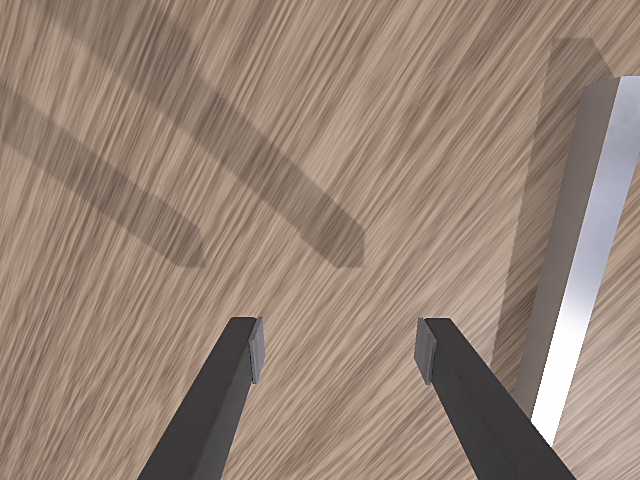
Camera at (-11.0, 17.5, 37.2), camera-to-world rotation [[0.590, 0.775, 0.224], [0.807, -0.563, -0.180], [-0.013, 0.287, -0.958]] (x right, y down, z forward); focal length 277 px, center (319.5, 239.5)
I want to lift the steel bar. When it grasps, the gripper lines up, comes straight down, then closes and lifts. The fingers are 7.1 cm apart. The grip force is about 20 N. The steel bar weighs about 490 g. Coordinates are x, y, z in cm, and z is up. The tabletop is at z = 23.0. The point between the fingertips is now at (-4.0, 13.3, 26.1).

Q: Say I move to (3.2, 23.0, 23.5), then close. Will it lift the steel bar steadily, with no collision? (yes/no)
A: yes

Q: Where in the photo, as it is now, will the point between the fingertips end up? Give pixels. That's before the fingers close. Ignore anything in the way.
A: (554, 311)

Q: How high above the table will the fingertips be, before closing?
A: 0.5 cm
